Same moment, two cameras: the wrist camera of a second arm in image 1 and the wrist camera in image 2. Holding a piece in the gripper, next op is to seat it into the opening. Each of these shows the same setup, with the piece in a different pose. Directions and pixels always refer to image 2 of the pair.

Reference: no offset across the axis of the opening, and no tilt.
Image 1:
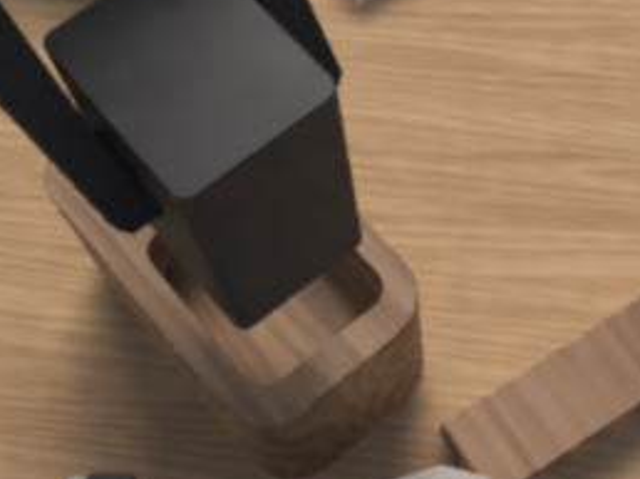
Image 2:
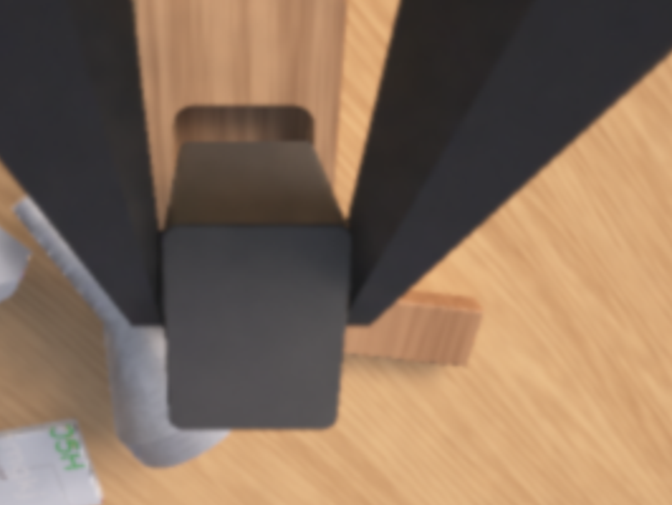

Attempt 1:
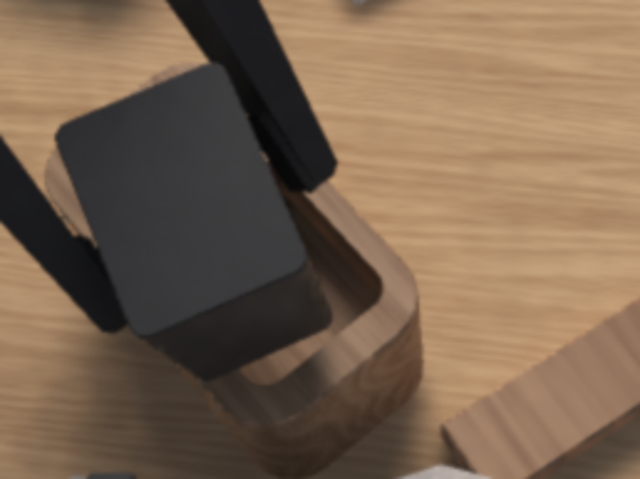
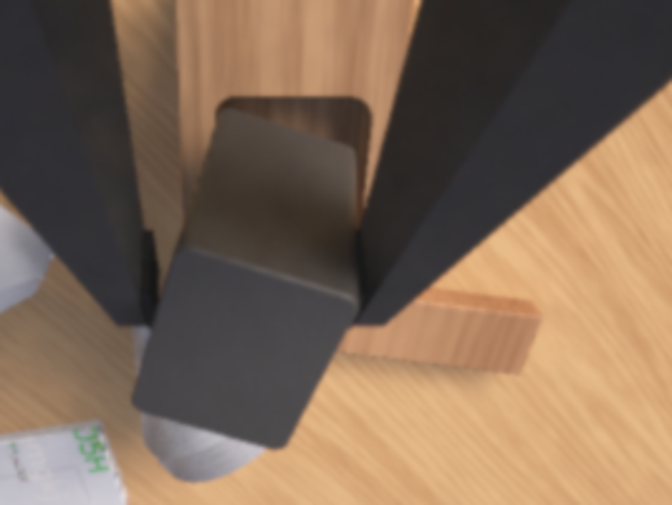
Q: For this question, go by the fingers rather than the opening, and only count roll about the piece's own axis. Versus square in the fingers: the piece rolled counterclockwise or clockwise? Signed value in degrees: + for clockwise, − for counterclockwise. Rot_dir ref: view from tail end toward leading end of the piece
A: 15
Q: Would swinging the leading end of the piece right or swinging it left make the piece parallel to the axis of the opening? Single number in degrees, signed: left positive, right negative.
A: 7
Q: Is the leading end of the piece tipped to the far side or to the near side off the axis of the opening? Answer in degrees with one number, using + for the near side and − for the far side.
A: 8
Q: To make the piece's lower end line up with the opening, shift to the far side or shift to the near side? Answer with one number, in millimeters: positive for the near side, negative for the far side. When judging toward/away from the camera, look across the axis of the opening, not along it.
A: -1.0
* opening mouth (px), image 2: [289, 192]
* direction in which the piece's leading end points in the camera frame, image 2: [0.13, -0.62, 0.78]

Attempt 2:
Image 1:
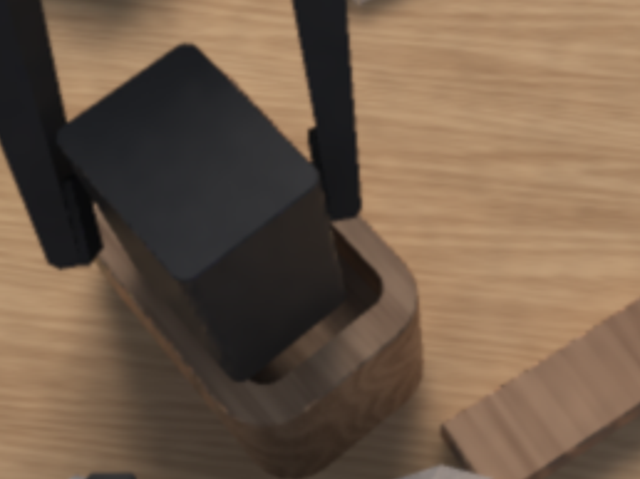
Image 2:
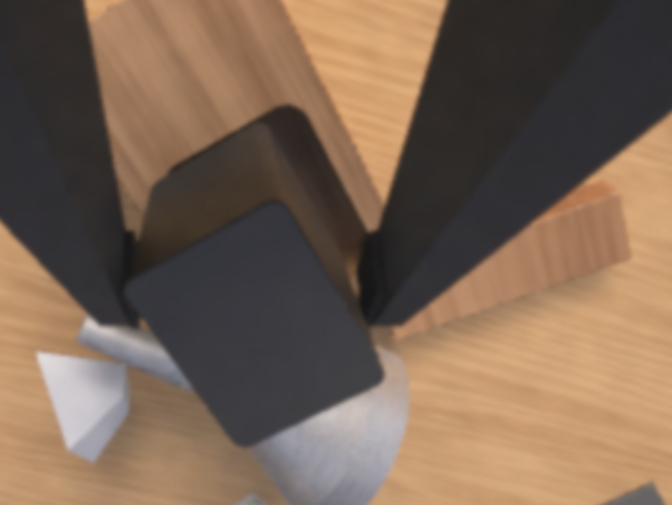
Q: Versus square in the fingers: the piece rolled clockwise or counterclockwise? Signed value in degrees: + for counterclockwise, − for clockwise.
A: 31
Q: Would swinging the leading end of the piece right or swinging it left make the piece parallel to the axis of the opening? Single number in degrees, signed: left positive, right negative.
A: 0
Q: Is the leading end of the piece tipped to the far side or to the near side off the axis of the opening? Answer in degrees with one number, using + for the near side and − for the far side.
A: 0
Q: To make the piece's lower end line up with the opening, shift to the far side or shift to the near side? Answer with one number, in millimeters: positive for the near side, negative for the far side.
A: 0.4
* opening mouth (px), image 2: [272, 219]
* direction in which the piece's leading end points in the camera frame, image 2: [0.00, -0.45, 0.89]

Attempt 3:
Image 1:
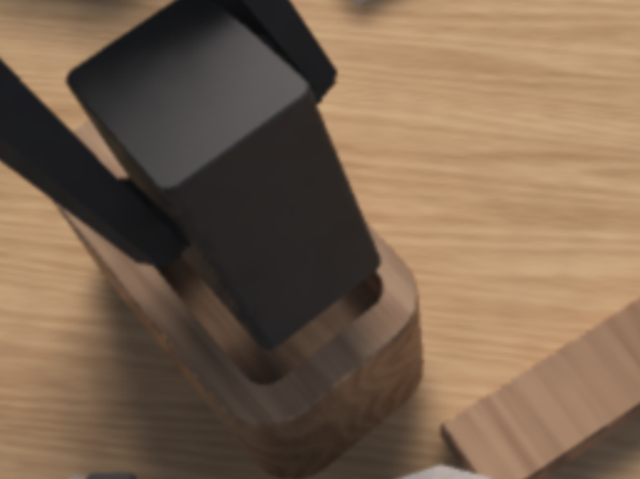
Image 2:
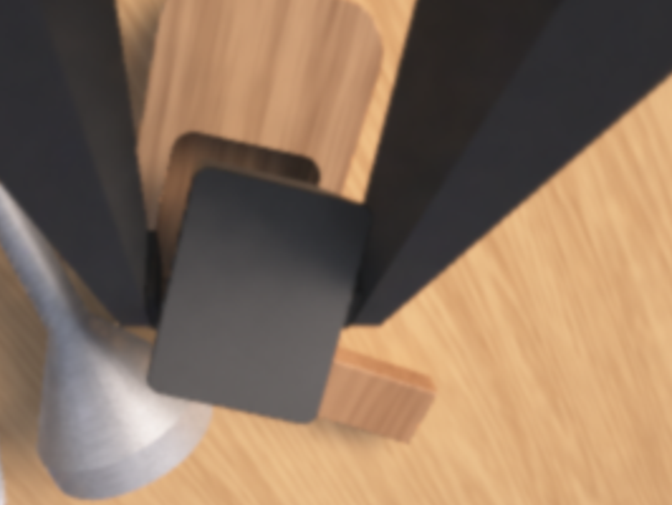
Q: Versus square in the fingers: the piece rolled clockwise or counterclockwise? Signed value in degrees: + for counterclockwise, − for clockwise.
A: -14
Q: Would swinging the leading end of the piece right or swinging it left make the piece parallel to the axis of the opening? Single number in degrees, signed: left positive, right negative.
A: -3
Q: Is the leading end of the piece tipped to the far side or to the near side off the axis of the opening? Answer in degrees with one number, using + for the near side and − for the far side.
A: -14
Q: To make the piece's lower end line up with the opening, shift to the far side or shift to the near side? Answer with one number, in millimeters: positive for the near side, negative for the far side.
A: 2.6
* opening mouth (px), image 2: [229, 232]
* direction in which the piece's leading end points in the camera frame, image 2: [-0.03, -0.21, 0.98]

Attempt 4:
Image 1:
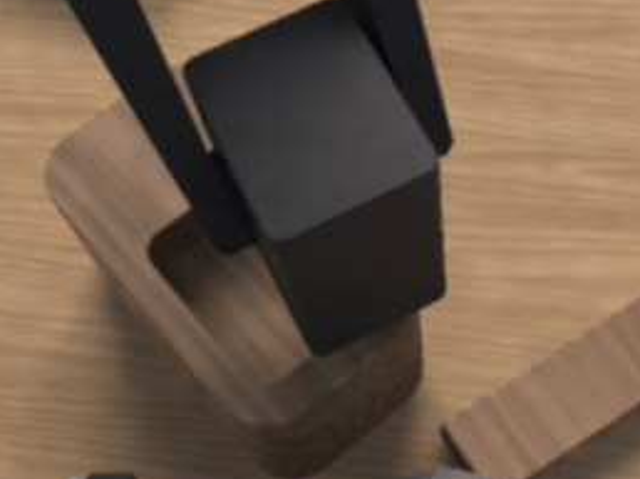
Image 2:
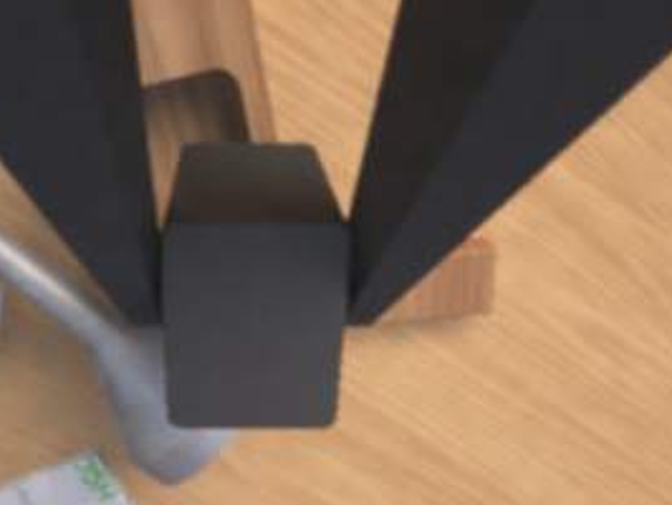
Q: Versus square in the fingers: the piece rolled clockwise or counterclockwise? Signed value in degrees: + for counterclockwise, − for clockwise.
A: 0
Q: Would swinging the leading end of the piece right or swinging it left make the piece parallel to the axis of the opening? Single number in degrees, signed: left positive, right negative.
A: 1
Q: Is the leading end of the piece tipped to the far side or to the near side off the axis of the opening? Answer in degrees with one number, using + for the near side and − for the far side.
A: -1
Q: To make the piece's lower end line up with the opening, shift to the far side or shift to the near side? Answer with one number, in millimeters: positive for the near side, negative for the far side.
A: 7.8
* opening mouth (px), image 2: [182, 175]
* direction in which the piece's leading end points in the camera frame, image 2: [0.01, -0.43, 0.90]

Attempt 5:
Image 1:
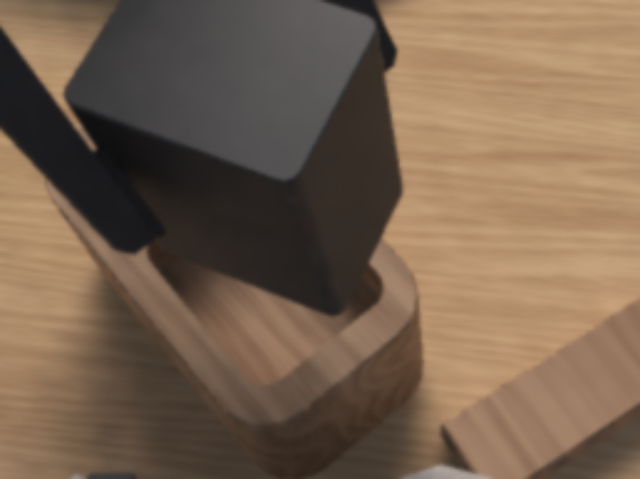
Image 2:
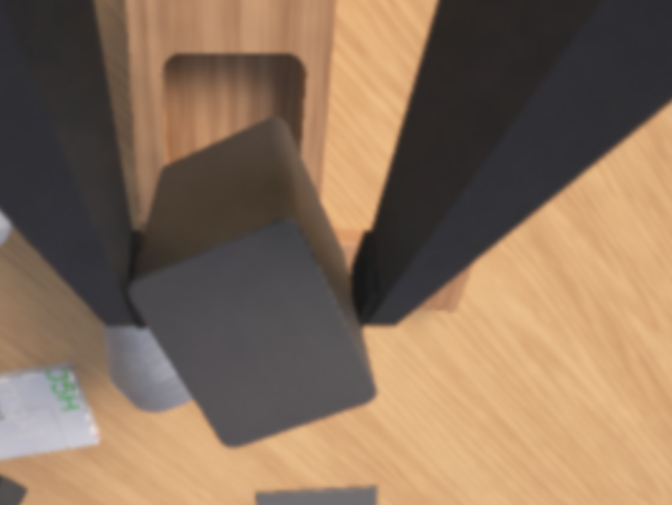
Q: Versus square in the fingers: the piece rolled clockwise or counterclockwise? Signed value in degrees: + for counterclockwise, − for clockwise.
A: 26
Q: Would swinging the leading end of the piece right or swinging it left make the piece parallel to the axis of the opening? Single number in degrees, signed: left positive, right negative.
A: 2
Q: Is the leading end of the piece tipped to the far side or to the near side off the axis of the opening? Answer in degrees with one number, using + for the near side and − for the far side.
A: -1
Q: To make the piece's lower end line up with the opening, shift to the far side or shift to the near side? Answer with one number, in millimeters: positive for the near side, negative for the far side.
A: 6.7
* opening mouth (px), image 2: [233, 141]
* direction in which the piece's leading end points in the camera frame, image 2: [0.03, -0.52, 0.85]
